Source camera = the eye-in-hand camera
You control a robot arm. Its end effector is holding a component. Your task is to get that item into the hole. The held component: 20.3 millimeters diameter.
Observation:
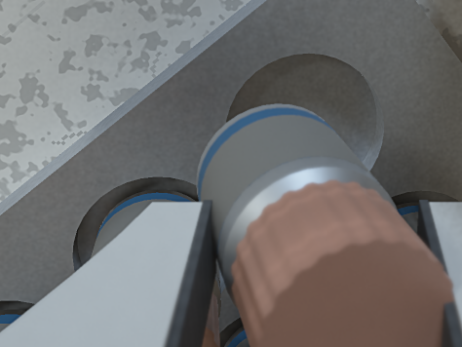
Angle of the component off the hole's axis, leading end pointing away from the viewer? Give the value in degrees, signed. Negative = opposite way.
-7
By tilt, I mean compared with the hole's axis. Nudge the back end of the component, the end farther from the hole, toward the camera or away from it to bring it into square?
Toward the camera
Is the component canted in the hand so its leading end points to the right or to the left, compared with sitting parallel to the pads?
Left
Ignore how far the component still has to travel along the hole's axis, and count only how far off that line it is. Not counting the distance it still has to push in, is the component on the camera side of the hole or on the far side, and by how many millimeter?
On the camera side, 5 mm.
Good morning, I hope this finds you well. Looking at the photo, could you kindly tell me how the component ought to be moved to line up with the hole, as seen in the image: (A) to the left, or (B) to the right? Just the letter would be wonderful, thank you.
B
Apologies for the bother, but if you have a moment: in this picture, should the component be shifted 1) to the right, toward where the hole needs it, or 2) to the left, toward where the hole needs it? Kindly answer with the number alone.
1
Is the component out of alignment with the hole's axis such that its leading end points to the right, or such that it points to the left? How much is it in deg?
6° left
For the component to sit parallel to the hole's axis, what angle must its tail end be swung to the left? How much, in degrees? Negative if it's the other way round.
6
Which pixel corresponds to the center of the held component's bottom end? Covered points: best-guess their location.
x=268, y=169
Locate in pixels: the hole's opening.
x=306, y=132
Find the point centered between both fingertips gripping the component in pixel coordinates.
x=315, y=234
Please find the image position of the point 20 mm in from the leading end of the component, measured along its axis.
x=311, y=245
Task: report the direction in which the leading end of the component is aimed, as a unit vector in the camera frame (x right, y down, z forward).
[-0.30, -0.27, 0.92]
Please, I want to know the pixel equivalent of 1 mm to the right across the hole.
5.9
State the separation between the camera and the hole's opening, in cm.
12.0 cm
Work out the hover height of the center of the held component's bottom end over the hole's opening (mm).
22
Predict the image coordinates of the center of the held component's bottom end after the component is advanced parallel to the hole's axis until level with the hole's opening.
x=255, y=122
